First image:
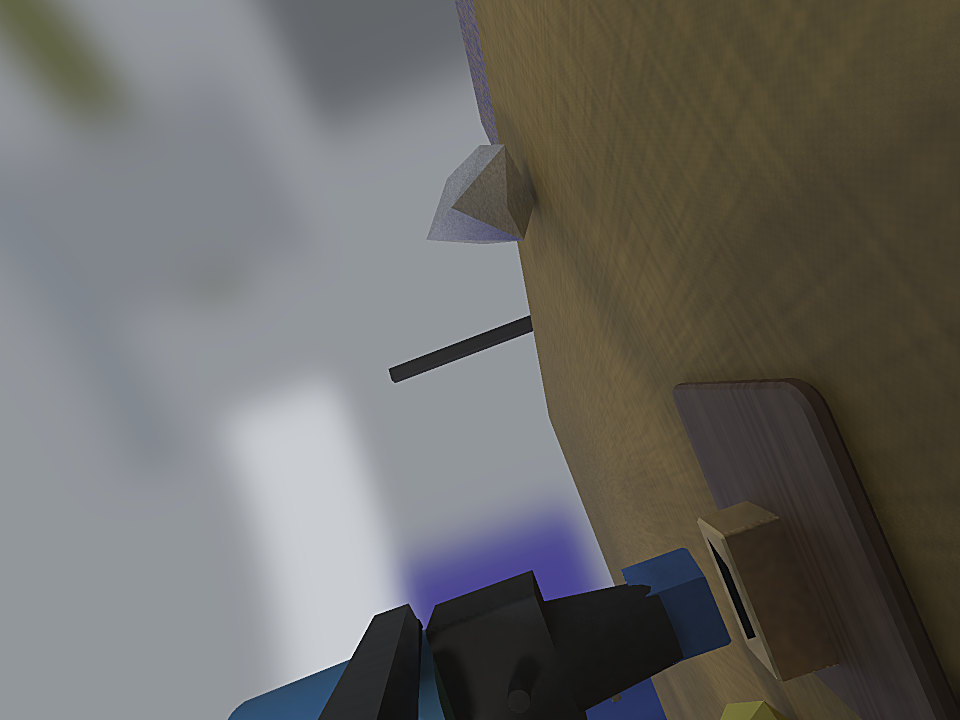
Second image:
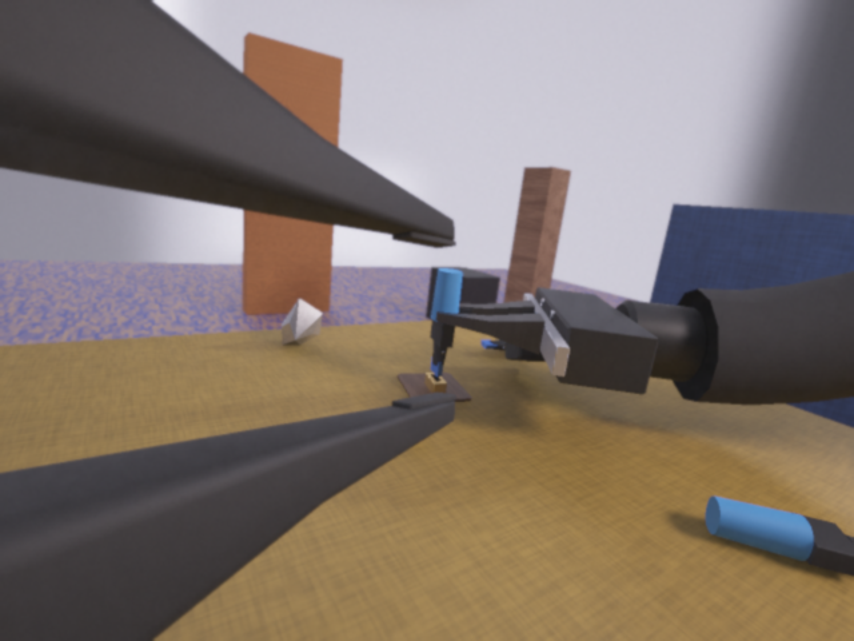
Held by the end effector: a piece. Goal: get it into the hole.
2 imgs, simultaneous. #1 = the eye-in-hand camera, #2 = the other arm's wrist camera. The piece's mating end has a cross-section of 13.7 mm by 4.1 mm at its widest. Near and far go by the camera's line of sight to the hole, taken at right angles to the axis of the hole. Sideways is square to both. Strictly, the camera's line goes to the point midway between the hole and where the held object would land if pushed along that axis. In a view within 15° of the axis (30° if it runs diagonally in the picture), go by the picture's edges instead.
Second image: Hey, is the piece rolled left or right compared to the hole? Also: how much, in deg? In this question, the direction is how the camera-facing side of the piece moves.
0°

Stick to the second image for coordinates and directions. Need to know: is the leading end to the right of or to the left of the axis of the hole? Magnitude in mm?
0 mm

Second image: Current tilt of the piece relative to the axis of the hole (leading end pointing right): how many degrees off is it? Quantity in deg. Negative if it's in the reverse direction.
-1

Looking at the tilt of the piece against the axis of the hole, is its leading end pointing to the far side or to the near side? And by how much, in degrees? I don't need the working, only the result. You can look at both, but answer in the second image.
0°
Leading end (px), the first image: (712, 602)
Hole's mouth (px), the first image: (734, 594)
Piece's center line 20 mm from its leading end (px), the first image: (567, 653)
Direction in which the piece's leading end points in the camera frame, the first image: [0.93, -0.36, -0.05]
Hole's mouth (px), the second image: (436, 377)
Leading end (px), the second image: (436, 373)
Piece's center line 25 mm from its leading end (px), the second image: (441, 335)
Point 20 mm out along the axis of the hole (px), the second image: (439, 347)
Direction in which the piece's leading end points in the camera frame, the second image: [-0.12, 0.96, 0.26]
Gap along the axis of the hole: 3 mm
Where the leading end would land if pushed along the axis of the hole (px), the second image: (436, 377)
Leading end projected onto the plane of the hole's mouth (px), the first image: (734, 594)
